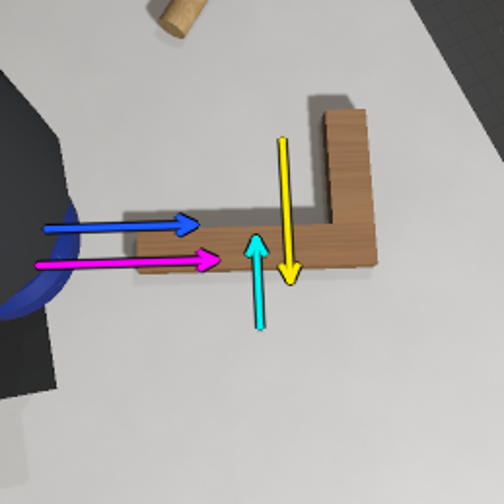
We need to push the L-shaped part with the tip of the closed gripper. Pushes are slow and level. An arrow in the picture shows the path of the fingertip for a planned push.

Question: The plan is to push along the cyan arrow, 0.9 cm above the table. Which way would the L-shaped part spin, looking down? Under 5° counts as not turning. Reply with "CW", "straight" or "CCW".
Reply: CW
